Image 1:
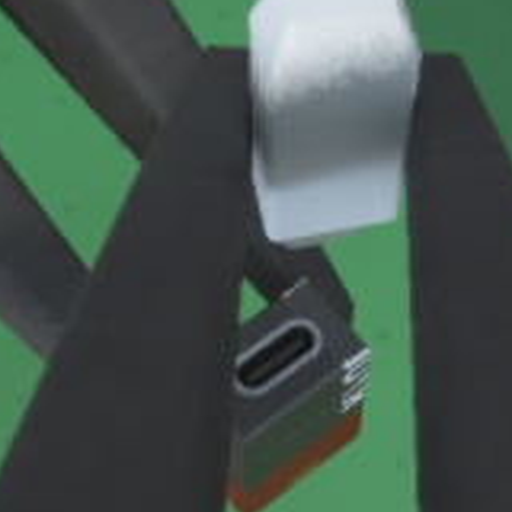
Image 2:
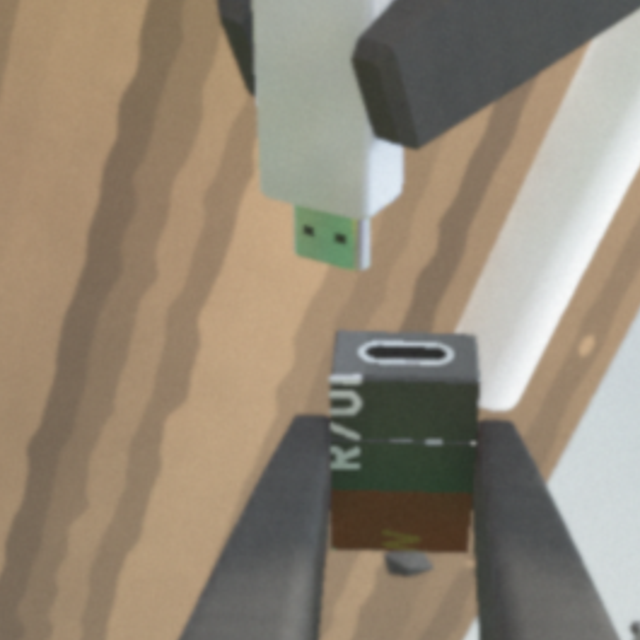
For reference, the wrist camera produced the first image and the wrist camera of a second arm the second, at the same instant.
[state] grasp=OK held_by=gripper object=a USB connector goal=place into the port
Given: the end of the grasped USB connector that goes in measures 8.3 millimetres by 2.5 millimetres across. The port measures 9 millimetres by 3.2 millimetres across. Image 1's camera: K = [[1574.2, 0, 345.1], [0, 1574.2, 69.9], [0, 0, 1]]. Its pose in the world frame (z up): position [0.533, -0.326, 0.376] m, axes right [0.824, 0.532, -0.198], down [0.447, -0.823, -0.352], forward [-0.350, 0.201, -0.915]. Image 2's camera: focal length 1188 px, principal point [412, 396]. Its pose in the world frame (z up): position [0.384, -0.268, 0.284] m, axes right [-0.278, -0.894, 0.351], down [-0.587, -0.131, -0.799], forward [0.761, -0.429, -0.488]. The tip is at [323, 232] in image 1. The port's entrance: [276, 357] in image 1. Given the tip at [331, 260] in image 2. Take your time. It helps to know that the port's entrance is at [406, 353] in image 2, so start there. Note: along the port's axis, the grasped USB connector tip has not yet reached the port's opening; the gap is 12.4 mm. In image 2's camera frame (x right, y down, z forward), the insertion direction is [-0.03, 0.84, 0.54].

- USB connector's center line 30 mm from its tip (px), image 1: [333, 53]
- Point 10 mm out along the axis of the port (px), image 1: [276, 313]
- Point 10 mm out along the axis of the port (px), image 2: [409, 270]
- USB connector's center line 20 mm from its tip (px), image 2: [330, 63]
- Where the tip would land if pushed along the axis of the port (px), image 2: [331, 365]
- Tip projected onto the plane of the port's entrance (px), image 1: [319, 290]
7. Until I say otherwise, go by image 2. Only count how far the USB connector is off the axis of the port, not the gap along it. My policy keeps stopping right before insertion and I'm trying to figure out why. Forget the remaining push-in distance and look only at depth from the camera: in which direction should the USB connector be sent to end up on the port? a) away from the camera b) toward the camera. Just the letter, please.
a
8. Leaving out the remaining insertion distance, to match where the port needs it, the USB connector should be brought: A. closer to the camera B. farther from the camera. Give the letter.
B
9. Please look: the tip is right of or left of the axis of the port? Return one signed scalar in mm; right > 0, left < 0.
-8.0
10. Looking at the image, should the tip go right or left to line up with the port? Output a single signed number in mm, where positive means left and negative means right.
-8.0
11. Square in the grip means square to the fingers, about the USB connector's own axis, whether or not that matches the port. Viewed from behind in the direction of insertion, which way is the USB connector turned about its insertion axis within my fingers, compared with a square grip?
Anticlockwise
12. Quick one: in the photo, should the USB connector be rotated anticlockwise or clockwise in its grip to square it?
It should be rotated clockwise in its grip.
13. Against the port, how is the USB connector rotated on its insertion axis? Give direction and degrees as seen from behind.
Clockwise 26°
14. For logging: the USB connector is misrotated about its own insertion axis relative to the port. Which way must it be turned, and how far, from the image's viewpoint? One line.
counterclockwise 26 degrees
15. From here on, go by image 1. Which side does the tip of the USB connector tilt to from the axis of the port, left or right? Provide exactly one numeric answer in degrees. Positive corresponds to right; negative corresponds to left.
0
